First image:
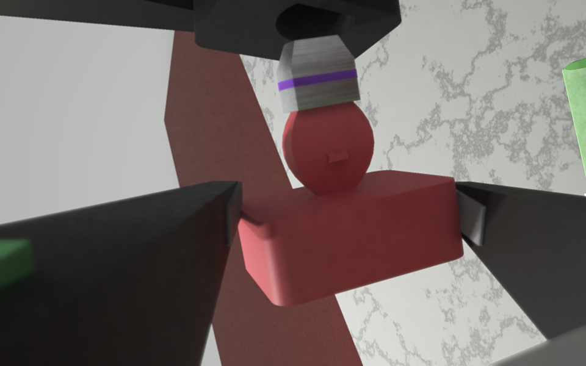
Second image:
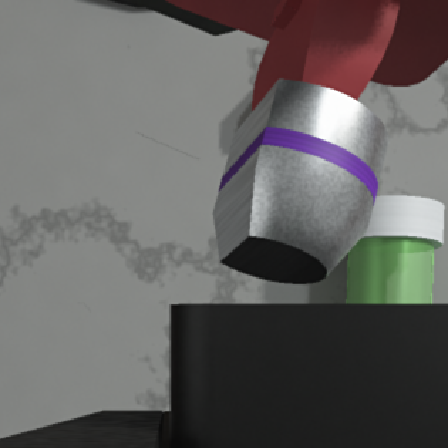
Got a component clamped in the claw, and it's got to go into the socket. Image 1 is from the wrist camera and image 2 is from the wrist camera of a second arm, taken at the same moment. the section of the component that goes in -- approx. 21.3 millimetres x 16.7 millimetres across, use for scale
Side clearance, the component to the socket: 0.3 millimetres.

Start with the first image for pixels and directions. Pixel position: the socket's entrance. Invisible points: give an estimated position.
(315, 22)
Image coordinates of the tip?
(311, 40)
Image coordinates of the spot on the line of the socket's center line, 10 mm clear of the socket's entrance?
(319, 56)
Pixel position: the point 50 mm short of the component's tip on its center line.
(340, 222)
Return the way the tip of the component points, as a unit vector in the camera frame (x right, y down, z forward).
[-0.17, -0.98, -0.13]
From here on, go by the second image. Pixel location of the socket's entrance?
(264, 309)
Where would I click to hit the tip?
(266, 260)
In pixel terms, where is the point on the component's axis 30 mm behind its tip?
(325, 33)
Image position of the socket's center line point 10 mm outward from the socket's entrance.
(265, 225)
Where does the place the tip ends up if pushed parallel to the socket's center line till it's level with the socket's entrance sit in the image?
(266, 309)
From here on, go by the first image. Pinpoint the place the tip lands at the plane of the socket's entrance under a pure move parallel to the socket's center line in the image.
(309, 21)
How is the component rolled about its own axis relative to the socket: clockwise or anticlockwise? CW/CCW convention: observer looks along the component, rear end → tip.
anticlockwise
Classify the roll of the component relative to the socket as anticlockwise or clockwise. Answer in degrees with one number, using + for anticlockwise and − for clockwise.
13
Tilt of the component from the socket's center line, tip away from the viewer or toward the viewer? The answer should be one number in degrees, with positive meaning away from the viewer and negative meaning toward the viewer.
-20
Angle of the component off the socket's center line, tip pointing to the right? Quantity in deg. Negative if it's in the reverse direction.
-4
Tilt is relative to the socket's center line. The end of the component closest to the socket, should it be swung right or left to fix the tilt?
It should be swung right.
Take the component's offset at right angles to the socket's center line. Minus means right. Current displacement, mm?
2 mm
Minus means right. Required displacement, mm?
-2 mm
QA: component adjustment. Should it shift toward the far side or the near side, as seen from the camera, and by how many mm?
Far side, 1 mm
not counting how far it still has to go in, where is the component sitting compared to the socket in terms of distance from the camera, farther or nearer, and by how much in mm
nearer, 1 mm
